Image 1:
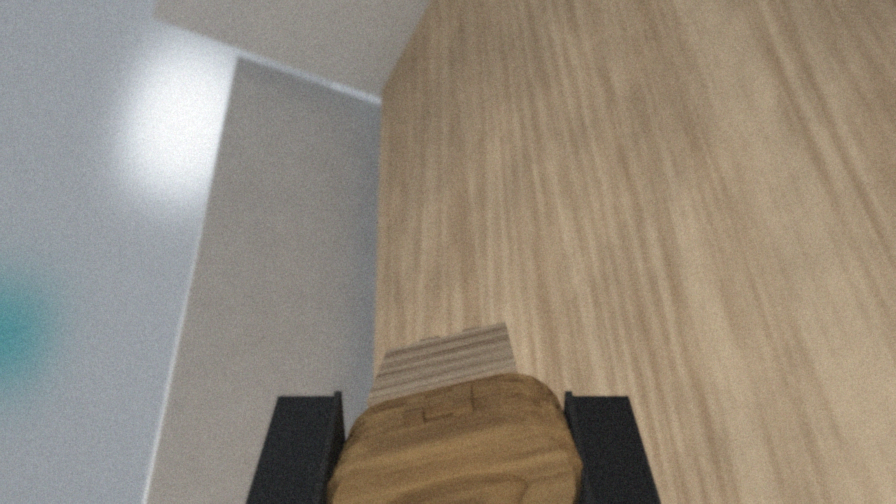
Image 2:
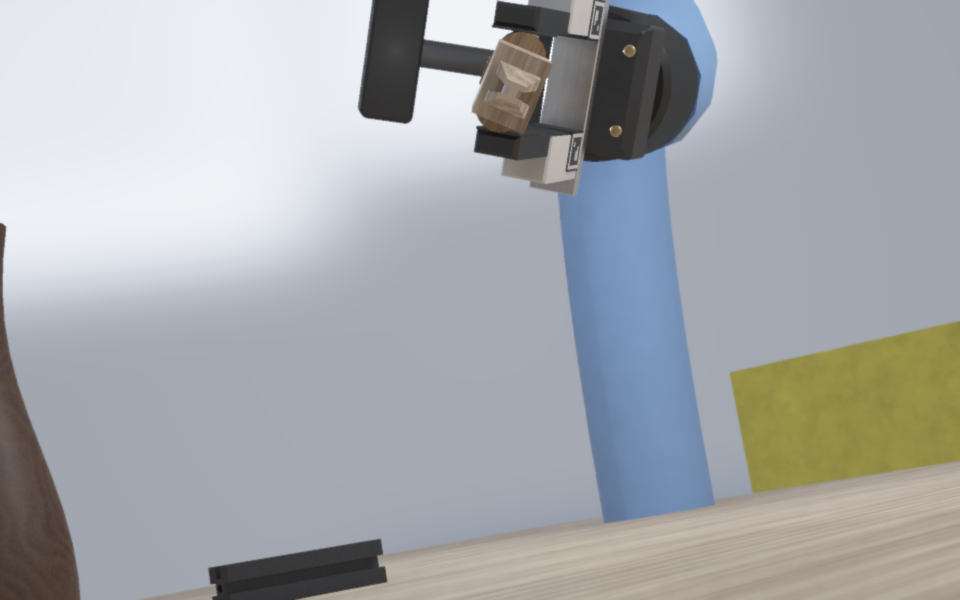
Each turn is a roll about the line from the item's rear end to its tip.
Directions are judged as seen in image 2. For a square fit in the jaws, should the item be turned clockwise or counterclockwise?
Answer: Counterclockwise

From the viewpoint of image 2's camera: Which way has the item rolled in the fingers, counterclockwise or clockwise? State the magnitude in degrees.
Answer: Clockwise, 14°

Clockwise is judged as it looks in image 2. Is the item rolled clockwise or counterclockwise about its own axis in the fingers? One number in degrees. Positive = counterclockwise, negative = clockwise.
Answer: -14
